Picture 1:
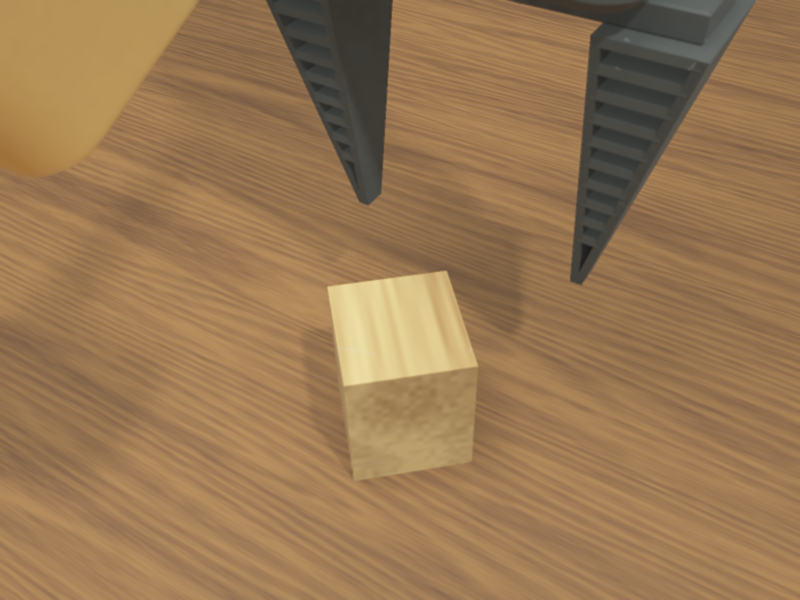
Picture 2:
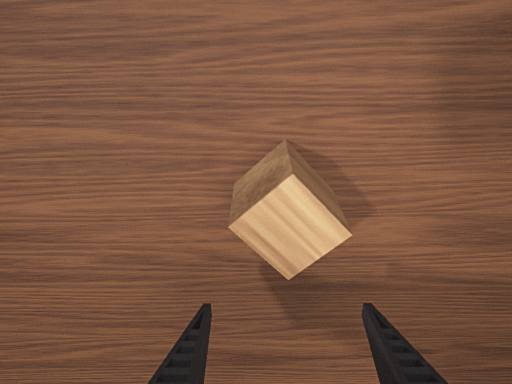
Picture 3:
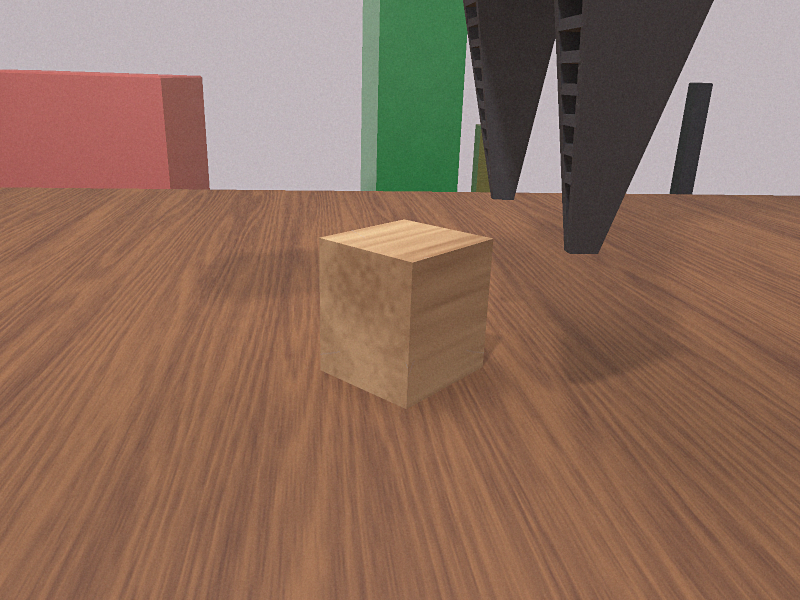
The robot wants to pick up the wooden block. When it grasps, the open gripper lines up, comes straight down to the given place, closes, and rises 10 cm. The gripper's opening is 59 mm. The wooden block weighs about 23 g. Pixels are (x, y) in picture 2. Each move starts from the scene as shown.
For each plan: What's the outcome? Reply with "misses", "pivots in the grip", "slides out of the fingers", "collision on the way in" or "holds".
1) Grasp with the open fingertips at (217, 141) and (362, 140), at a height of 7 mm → slides out of the fingers
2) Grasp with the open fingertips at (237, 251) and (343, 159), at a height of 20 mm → holds
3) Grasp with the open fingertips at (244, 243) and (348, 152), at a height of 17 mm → holds
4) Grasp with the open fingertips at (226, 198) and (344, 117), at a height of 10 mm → holds
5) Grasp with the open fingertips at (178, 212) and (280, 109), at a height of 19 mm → misses
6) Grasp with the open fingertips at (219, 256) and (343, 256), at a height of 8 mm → misses
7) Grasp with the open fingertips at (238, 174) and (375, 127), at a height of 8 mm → collision on the way in
